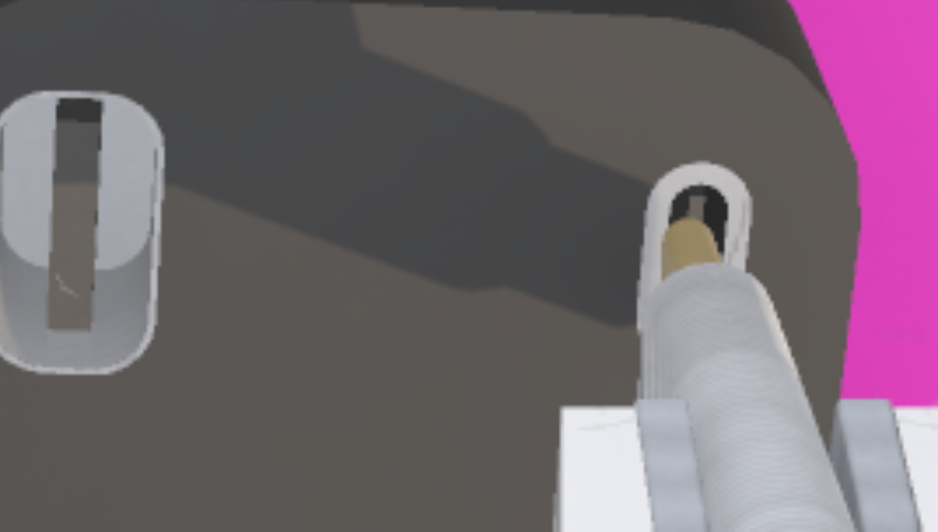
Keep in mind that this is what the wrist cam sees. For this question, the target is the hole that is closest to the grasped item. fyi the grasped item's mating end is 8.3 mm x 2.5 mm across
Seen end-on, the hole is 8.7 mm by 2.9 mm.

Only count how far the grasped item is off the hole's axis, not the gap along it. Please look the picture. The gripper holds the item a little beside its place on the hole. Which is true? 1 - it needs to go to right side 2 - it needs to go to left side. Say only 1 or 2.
1

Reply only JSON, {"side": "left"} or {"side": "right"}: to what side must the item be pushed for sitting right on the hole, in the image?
{"side": "right"}

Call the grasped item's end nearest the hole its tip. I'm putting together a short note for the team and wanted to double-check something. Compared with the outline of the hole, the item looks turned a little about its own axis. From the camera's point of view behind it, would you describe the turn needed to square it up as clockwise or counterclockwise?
Clockwise

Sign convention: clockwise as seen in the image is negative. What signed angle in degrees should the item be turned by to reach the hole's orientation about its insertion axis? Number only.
-2.9

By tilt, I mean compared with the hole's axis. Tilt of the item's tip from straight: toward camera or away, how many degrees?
Away, 2.4°

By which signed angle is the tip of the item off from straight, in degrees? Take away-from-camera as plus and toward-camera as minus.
+2.4°

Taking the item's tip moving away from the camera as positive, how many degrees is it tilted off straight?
2.4°
